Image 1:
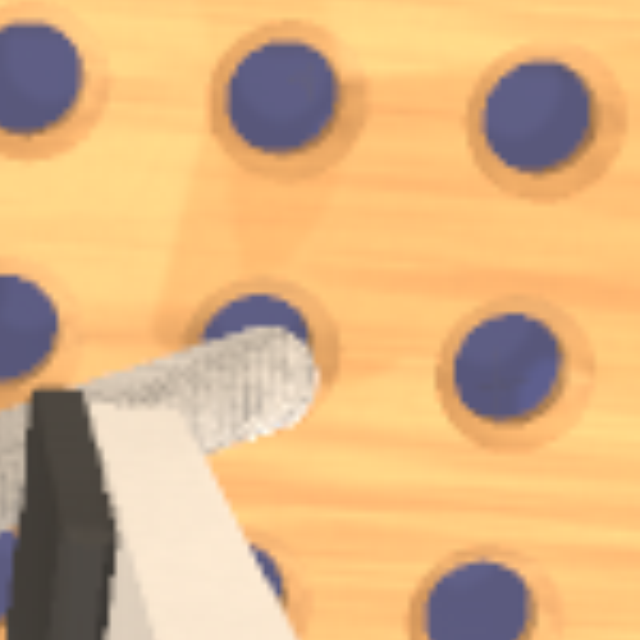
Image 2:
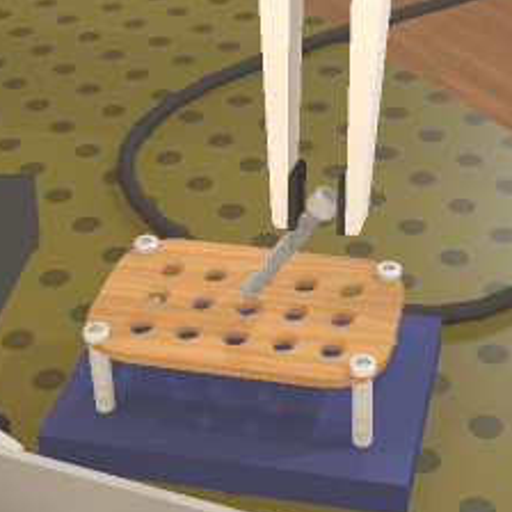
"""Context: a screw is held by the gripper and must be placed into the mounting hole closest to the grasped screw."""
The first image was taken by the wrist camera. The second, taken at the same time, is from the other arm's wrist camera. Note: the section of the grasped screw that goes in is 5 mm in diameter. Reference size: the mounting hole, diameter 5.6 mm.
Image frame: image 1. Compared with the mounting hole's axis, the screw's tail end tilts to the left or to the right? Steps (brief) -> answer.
Tip at [273, 374]
20 mm back along its center line: [70, 446]
If it were straight, that would be at [348, 466]
The difference has a component of 265.8 px to the left
At about 23.25 px/mm, that's 265.8 / 23.25 = 11.4 mm
Its tail end leans asin(11.4 / 20) = 35° that way, so its tip points to the right
Answer: Left
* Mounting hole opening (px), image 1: [260, 354]
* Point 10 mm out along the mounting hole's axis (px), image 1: [294, 395]
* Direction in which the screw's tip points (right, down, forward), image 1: [0.58, -0.15, 0.80]
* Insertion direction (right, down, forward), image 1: [0.01, -0.18, 0.98]
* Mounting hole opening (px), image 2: [247, 305]
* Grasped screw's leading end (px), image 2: [247, 293]
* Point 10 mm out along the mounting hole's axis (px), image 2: [245, 274]
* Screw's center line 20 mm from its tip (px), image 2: [288, 244]
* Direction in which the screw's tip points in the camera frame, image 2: [-0.57, 0.67, 0.48]
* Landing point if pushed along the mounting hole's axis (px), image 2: [247, 305]
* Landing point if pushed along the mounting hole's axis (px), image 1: [260, 359]
